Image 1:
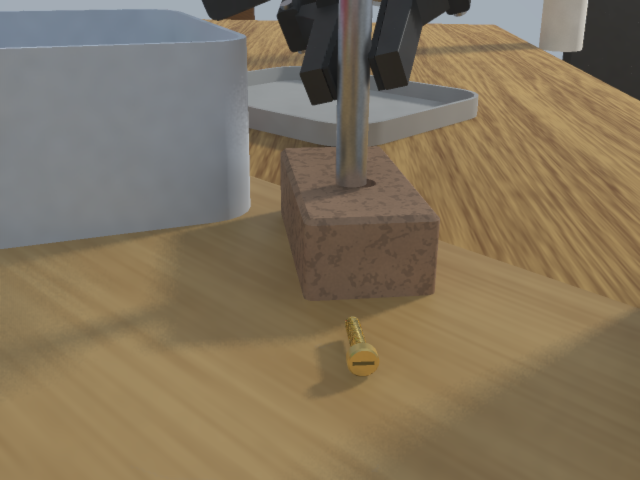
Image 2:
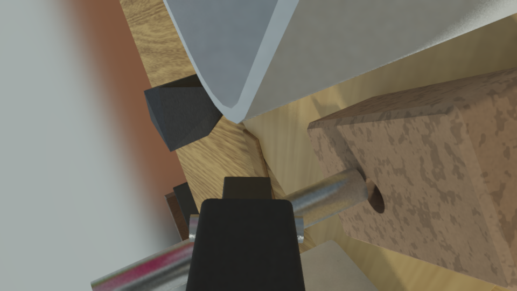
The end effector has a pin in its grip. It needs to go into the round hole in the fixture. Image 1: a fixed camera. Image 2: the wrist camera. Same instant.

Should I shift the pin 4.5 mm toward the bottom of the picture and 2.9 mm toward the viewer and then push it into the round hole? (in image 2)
Yes. It's already straight, so go ahead.
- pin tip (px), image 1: [350, 182]
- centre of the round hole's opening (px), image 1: [360, 182]
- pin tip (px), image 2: [358, 183]
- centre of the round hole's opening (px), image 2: [373, 195]
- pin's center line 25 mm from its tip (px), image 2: [274, 221]
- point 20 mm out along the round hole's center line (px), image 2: [306, 226]
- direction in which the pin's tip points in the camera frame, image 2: [0.90, -0.37, 0.25]
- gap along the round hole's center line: 1.3 mm
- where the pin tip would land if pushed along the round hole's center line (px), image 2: [362, 181]
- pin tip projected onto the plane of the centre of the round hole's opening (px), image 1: [350, 186]
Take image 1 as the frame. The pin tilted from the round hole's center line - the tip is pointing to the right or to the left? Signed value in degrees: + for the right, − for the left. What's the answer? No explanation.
0
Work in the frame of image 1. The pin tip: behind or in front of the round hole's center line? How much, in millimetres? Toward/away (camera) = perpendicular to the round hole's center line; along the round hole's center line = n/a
4.5 mm in front
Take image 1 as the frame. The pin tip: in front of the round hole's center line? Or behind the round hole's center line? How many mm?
4.5 mm in front
